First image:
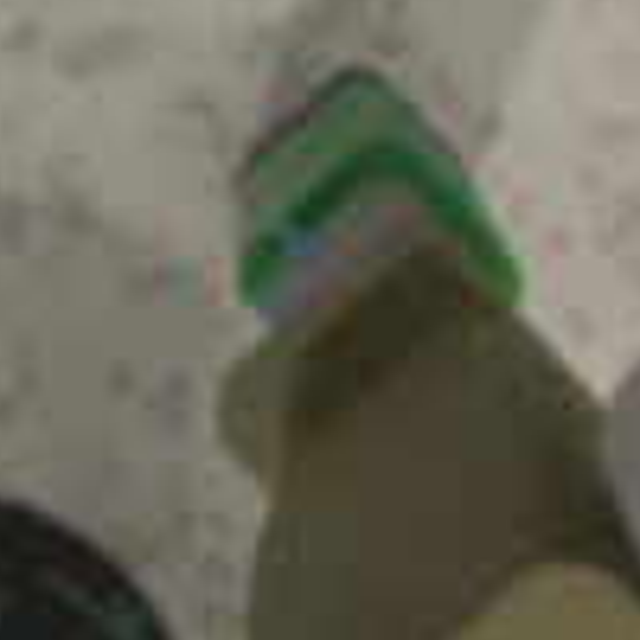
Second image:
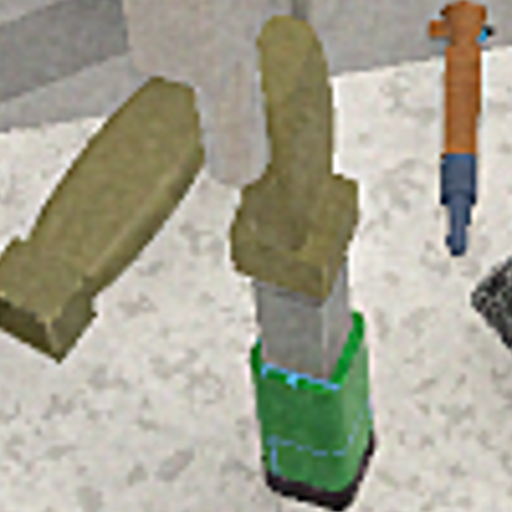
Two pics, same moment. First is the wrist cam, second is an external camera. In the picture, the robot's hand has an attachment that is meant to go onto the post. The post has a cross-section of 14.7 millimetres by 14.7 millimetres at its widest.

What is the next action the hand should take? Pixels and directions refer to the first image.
It's lined up and straight, so push it straight on.
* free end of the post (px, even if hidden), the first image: x=399, y=363
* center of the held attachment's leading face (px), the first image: x=406, y=391
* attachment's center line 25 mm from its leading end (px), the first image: x=430, y=488
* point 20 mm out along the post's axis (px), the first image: x=416, y=430
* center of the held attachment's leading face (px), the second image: x=296, y=244
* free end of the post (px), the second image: x=299, y=266
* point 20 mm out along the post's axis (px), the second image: x=293, y=215
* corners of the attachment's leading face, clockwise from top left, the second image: x=266, y=187, x=362, y=216, x=327, y=301, x=230, y=272
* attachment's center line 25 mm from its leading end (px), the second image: x=289, y=178
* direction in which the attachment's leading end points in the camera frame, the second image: [0.03, 0.51, 0.86]
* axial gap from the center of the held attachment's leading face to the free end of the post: 9.0 mm
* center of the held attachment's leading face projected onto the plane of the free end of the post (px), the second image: x=299, y=266
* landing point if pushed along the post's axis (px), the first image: x=399, y=363
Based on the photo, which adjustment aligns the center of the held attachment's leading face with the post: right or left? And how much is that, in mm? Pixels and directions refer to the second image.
0.0 mm
